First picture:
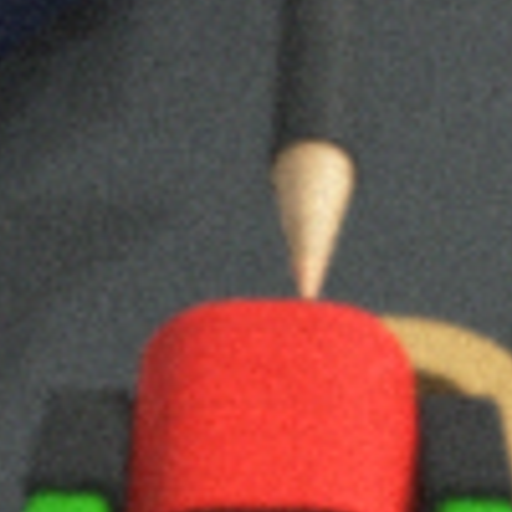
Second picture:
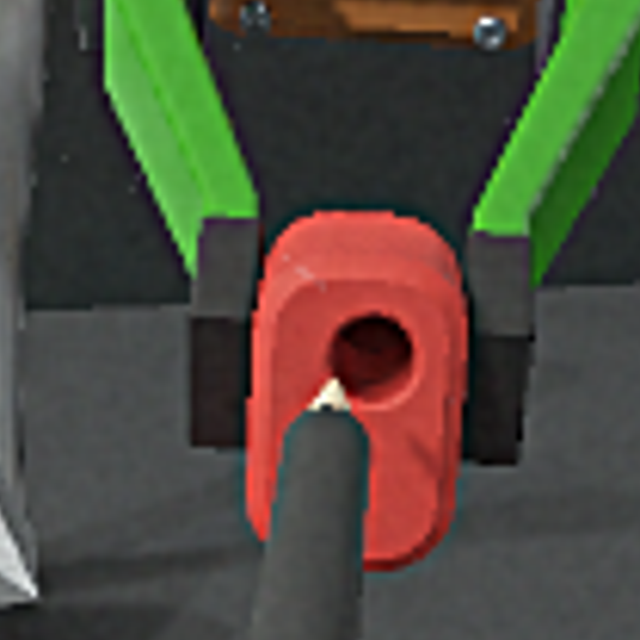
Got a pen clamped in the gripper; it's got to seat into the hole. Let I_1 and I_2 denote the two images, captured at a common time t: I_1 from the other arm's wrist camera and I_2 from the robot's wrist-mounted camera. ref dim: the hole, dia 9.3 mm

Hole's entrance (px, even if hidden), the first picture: (259, 382)
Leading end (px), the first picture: (307, 300)
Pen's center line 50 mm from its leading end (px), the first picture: (320, 17)
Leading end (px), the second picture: (334, 384)
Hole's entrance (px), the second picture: (373, 361)
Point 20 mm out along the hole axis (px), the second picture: (372, 410)
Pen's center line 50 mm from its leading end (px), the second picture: (312, 568)
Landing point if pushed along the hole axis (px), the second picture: (336, 358)
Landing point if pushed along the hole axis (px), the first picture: (305, 382)
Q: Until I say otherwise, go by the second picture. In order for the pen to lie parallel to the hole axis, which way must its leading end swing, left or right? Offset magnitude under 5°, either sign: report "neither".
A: neither
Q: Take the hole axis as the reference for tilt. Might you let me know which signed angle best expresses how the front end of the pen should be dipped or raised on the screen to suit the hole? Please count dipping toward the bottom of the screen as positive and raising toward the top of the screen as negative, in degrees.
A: +4°
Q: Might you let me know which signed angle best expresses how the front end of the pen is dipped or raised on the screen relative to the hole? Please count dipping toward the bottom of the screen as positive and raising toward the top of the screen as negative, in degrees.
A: -4°
